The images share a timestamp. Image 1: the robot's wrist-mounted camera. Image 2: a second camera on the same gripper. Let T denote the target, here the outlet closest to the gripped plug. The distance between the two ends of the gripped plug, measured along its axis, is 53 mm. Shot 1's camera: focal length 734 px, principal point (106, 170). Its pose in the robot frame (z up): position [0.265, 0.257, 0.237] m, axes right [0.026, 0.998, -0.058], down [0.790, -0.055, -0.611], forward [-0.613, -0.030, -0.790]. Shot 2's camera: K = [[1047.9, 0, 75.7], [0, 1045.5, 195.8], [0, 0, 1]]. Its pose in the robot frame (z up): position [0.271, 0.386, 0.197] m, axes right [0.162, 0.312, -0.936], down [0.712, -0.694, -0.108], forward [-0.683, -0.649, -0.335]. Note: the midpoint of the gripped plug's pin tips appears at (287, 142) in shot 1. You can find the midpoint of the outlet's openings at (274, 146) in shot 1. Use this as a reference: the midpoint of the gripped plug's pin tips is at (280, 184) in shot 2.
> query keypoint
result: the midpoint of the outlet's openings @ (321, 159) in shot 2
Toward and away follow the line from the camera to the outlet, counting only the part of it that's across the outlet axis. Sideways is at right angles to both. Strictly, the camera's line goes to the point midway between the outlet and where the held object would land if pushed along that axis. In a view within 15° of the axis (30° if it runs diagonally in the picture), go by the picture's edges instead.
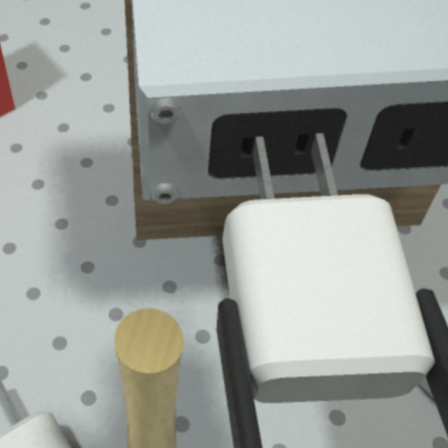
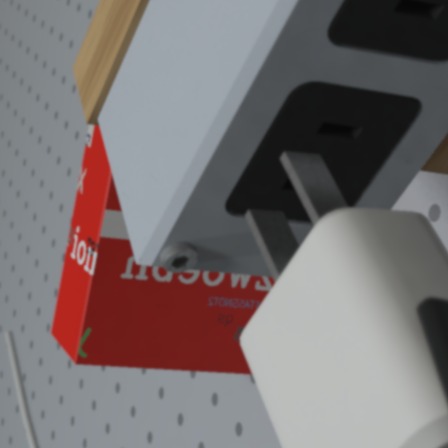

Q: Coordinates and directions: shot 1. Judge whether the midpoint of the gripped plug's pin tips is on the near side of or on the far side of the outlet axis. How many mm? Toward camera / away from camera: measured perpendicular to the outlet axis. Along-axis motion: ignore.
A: near side, 9.9 mm
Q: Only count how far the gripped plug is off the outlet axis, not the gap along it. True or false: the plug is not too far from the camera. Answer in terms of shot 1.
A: True
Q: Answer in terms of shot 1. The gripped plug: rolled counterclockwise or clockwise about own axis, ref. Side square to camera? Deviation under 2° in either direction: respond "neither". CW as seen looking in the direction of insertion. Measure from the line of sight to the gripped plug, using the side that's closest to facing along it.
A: clockwise
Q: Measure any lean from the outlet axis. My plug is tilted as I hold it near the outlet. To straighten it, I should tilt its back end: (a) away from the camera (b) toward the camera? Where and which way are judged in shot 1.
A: b
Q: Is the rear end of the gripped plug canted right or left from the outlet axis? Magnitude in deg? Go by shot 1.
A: left, 1°
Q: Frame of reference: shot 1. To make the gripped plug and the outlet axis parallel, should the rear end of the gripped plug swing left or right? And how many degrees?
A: right, 1°
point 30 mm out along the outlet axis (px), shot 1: (298, 256)
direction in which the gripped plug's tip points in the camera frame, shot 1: [-0.03, -0.83, 0.56]
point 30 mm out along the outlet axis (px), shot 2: (388, 302)
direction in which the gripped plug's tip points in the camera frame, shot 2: [-0.22, -0.72, 0.66]
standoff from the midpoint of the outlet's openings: 7.6 mm
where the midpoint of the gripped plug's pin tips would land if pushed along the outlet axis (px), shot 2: (266, 150)
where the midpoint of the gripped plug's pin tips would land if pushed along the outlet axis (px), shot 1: (281, 116)
